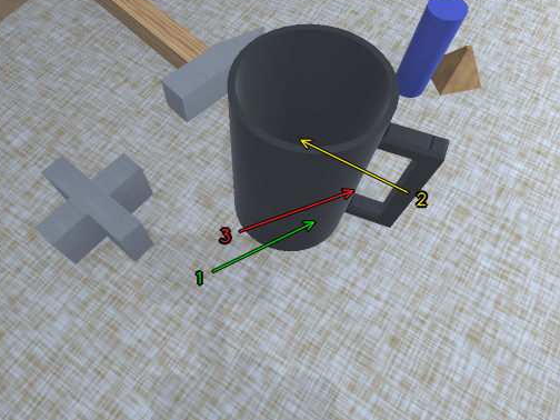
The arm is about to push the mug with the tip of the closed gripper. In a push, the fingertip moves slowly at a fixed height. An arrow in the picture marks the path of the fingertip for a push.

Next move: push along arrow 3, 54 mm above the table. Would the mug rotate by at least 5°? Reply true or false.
true
